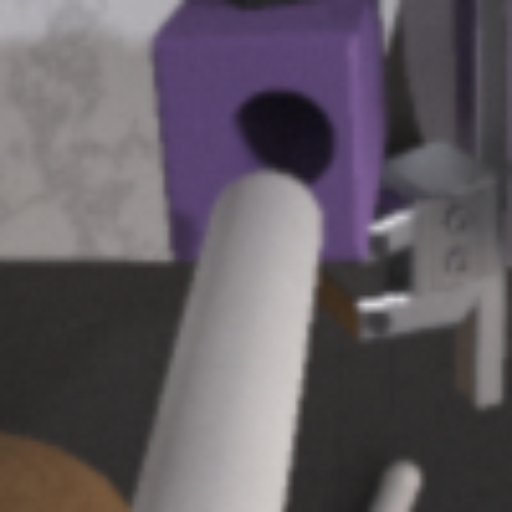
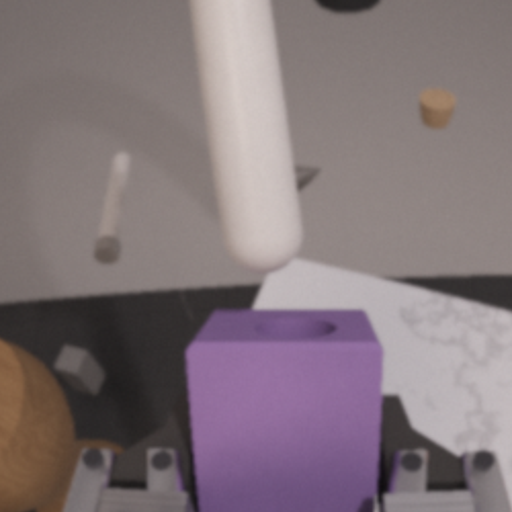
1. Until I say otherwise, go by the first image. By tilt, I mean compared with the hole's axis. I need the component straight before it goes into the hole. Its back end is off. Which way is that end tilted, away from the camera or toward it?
Away from the camera.
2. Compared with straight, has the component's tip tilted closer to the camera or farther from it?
Closer to the camera.
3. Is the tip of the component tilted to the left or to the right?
The tip is tilted to the left.
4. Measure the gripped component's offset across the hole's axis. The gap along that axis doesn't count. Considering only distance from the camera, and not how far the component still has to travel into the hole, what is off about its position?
It is too far from the camera
